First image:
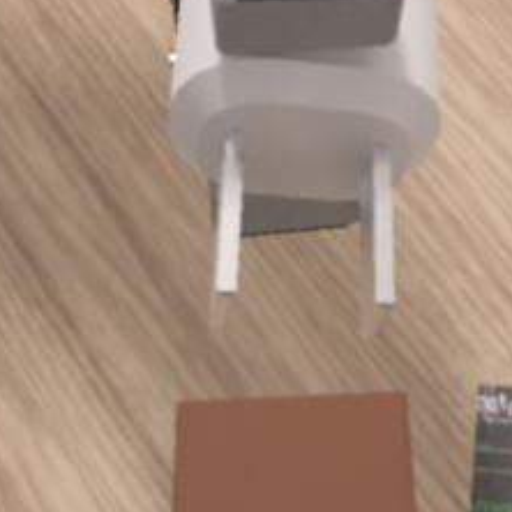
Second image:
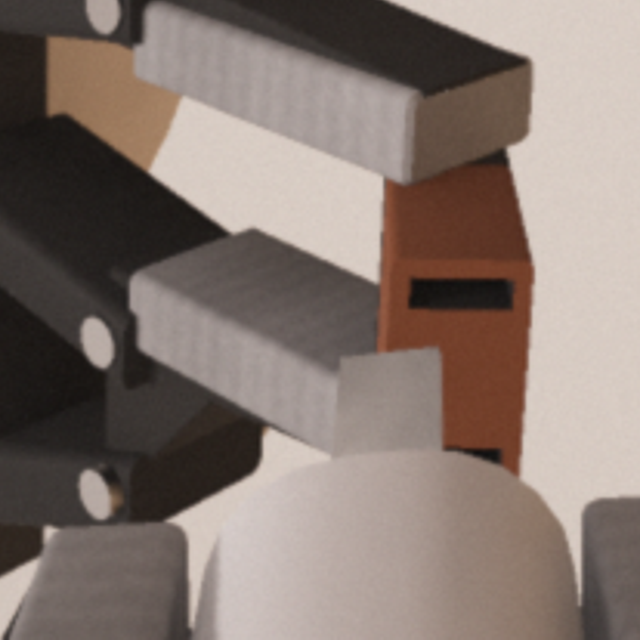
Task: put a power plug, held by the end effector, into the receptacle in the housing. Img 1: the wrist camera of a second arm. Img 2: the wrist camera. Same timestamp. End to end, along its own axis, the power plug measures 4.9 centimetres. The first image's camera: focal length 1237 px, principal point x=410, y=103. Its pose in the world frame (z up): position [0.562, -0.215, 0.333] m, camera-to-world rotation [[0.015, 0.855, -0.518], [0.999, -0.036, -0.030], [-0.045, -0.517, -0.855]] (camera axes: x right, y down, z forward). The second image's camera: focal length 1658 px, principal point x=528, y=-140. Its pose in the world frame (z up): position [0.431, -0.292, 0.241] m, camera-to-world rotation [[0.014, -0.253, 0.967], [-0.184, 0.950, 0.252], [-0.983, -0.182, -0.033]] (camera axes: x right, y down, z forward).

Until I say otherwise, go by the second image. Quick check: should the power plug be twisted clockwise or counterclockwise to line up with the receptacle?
clockwise

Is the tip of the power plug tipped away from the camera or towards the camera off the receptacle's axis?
towards

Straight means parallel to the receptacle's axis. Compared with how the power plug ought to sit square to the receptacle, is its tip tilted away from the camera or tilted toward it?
Toward it

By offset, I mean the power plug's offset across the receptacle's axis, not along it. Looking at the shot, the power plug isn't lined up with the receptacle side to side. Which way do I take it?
Right

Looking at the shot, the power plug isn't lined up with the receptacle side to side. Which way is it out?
Left

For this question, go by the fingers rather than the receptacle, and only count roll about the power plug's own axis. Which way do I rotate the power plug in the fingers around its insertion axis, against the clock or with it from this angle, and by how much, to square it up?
With the clock, 5°

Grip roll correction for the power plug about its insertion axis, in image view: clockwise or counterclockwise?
clockwise

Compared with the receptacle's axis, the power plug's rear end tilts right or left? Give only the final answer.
left

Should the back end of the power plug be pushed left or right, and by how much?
Right, 2°

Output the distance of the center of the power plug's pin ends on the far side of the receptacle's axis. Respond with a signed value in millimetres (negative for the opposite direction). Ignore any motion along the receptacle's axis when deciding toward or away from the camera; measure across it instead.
+0.3
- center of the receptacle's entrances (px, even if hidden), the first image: x=293, y=421
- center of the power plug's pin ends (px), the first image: x=300, y=318
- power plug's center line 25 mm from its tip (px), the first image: x=306, y=71
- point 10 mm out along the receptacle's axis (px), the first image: x=290, y=310
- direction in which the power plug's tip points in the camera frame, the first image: [0.03, 0.81, -0.58]
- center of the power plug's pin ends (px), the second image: x=401, y=446
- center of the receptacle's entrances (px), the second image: x=456, y=379
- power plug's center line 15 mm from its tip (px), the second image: x=398, y=605
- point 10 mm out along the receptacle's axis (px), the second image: x=465, y=460
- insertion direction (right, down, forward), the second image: [-0.10, -0.21, 0.97]
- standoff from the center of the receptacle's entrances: 7.2 mm
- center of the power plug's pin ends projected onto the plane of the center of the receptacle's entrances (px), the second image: x=399, y=389
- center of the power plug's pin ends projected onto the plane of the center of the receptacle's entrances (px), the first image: x=302, y=401

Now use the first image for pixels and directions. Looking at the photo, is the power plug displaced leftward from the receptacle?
No

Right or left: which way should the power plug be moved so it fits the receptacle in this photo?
left
